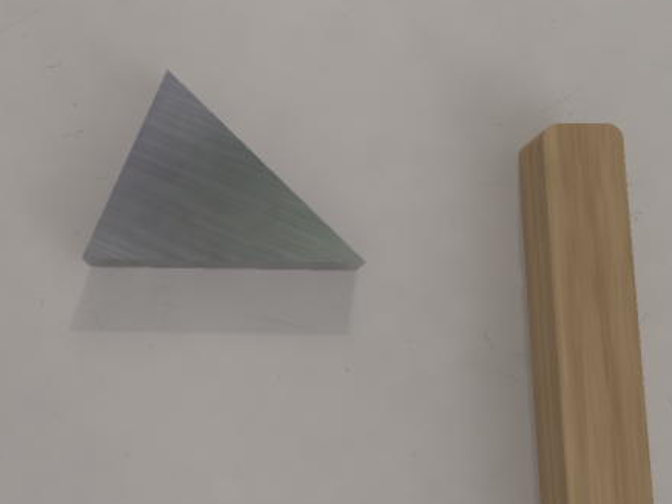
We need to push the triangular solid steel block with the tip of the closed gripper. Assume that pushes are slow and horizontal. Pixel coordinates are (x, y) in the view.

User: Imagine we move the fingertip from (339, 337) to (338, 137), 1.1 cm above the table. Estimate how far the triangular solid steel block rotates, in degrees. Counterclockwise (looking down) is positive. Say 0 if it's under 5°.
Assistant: 50
